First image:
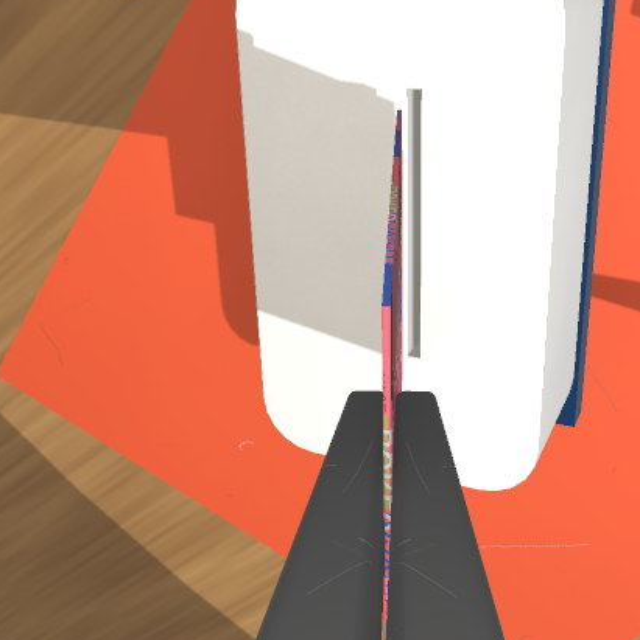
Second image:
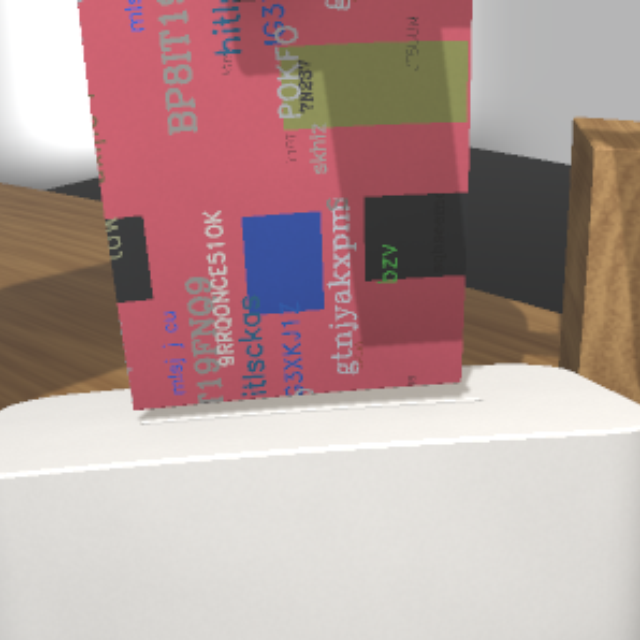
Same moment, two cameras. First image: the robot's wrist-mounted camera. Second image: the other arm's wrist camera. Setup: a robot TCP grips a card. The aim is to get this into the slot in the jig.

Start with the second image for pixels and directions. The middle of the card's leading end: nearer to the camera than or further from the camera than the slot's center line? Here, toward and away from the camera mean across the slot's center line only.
further
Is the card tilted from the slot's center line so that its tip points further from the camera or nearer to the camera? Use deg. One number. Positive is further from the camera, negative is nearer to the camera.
+21
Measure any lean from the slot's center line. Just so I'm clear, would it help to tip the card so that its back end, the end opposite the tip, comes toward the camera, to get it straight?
No
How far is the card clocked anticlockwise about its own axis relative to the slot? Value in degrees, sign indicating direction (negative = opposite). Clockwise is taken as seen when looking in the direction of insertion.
0
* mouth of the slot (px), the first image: [413, 231]
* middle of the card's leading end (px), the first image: [400, 245]
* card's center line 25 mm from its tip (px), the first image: [397, 297]
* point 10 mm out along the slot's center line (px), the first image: [394, 248]
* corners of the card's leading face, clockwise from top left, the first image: [397, 116], [402, 116], [402, 359], [398, 359]
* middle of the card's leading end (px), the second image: [298, 394]
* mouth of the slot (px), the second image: [313, 410]
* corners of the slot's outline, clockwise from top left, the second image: [142, 421], [479, 398], [483, 401], [141, 425]
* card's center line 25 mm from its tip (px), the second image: [290, 253]
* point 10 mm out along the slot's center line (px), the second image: [310, 349]
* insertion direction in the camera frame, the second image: [0.05, 0.94, 0.34]
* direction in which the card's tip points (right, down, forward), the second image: [0.03, 0.76, 0.65]
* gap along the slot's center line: 2.4 mm
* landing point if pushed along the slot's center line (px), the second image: [299, 408]
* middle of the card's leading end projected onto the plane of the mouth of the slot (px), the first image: [404, 241]
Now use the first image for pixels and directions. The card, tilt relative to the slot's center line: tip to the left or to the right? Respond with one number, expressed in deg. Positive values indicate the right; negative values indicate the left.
-21
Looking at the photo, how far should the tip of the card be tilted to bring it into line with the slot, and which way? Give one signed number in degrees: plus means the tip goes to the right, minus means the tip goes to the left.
21°
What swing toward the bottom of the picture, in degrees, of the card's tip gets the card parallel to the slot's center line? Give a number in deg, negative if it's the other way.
+1
